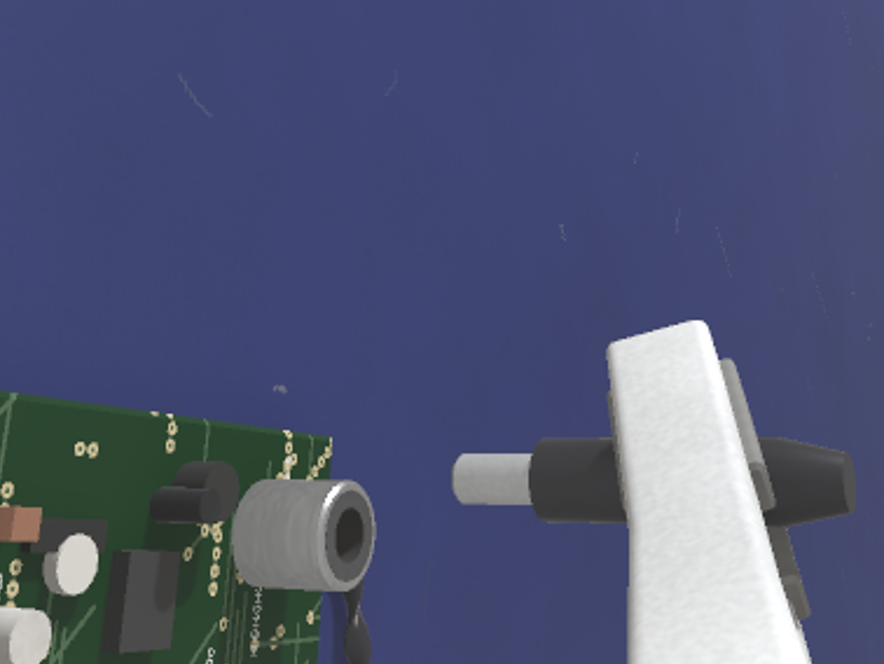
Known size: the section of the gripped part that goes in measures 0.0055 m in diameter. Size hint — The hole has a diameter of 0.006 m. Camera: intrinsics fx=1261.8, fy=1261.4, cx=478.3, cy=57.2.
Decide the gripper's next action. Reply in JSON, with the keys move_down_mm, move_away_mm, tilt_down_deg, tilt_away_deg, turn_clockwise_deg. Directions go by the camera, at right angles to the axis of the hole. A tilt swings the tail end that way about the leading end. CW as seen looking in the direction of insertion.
{"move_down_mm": 6.4, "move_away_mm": -5.7, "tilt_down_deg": 0, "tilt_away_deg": 0, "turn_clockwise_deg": 0}
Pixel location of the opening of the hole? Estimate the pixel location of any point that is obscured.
[349, 535]
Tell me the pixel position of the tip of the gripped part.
[458, 478]
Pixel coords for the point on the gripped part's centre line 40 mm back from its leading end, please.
[805, 482]
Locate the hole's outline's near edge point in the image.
[334, 535]
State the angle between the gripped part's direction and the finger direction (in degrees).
69.8 deg
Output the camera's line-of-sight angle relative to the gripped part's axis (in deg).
61.7 deg
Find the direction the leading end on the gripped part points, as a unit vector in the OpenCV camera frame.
[-0.89, 0.14, 0.44]
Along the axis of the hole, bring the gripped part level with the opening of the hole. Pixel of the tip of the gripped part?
[378, 477]
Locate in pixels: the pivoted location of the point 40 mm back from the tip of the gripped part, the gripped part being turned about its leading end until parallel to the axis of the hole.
[805, 482]
